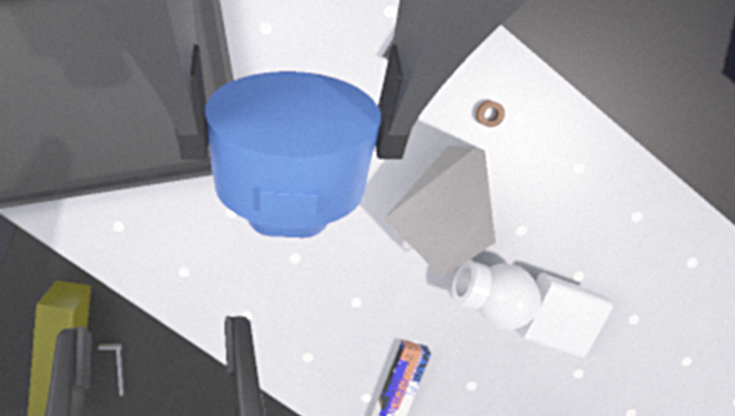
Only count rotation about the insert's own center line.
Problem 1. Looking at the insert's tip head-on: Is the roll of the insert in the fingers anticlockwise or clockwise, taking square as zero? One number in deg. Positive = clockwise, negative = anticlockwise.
-4
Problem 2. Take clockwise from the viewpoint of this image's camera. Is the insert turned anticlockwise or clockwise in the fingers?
clockwise
